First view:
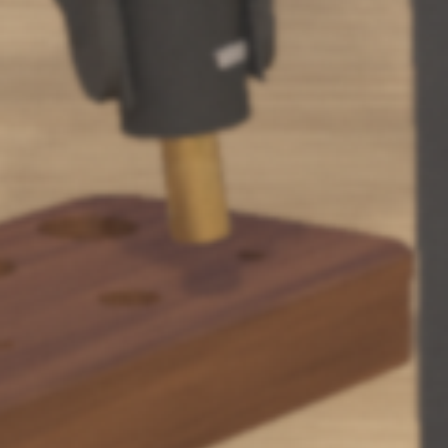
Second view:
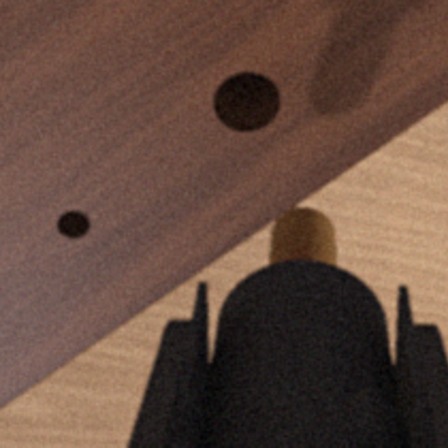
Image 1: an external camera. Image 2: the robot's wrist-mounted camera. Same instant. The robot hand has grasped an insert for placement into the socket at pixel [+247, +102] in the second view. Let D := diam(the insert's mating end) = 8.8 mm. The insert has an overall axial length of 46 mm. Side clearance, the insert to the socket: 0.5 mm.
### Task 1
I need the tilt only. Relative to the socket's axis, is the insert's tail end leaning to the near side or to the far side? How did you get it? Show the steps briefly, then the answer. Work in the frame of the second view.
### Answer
If it were straight, the insert would be seen about 39° from end-on
It's seen about 37° from end-on
Its tail end leans 39 - 37 = 2° to the near side, so its tip points to the far side
Answer: near side
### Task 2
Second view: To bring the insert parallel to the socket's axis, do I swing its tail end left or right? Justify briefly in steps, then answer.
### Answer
Tip at (303, 233)
30 mm back along its center line: (300, 429)
If it were straight, that would be at (339, 432)
The difference has a component of 38.1 px left
At about 10.14 px/mm, that's 38.1 / 10.14 = 3.8 mm
Its tail end leans asin(3.8 / 30) = 7° that way, so its tip points right
Answer: right
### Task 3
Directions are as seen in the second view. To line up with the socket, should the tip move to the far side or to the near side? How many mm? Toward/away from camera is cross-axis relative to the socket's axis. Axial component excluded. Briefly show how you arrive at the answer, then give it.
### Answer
The second view: tip at (303, 233), socket at (247, 102)
The first view: tip at (201, 234), socket at (130, 298)
Let g be the gap along the axis, d the offset away from the second view's camera, and s the offset to the right in the second view
s ≈ 5.1 mm
In the second view it looks 18.2 mm out along the axis: 0.49 g + 0.87 d - 0.04 s = 18.2
In the first view it looks 9.5 mm out along the axis: 0.97 g - 0.24 d + 0.11 s = 9.5
Solving: g = 12.7 mm, d = 14.0 mm
Answer: near side, 14.0 mm
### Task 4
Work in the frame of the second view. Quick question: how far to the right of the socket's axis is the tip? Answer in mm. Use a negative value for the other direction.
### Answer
+5.1
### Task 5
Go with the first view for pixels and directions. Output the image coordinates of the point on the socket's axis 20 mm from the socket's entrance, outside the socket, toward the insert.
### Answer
(130, 171)
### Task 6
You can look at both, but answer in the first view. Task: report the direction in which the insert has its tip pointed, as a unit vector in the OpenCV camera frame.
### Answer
[0.09, 0.97, 0.24]
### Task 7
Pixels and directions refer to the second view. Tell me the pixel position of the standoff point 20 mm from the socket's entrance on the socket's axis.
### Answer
(255, 184)
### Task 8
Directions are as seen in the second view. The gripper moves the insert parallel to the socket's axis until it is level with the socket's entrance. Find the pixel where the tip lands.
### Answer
(293, 178)
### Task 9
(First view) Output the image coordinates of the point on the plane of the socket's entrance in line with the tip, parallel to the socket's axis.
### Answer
(201, 315)
